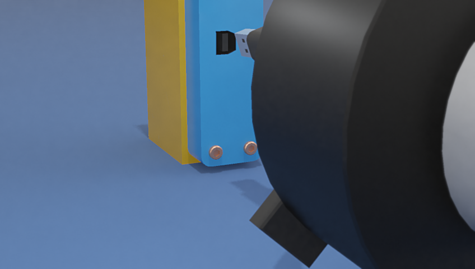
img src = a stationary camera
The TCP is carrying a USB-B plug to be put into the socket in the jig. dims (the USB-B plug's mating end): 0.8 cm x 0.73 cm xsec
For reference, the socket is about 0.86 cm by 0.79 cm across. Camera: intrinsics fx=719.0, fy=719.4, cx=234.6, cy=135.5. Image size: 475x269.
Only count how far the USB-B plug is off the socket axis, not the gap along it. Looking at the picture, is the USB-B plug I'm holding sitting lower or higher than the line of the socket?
higher
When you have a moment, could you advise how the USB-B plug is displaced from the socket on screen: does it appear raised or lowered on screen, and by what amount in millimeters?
Raised, 2 mm
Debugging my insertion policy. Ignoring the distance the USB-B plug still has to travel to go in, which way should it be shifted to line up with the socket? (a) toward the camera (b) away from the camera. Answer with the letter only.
b
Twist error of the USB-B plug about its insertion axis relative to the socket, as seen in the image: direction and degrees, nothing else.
counterclockwise 17°
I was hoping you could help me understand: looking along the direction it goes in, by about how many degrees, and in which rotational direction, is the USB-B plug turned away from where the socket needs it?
17° counterclockwise
